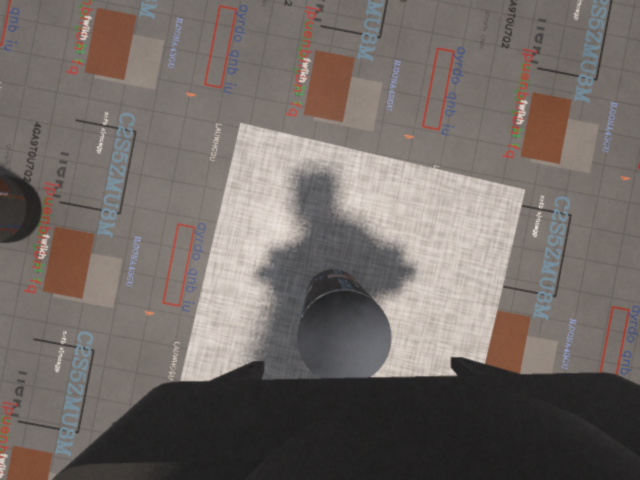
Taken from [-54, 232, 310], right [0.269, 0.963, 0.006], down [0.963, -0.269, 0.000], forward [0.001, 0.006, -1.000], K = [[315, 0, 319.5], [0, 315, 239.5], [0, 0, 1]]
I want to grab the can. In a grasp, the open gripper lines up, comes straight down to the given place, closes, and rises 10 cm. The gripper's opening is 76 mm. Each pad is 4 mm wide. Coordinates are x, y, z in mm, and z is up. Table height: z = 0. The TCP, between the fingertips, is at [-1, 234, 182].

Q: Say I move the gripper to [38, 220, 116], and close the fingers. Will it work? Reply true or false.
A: false

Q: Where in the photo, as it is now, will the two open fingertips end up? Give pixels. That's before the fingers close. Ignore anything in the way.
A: [277, 391] and [401, 389]

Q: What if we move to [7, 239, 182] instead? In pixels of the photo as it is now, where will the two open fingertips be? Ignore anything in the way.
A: [280, 383] and [466, 379]
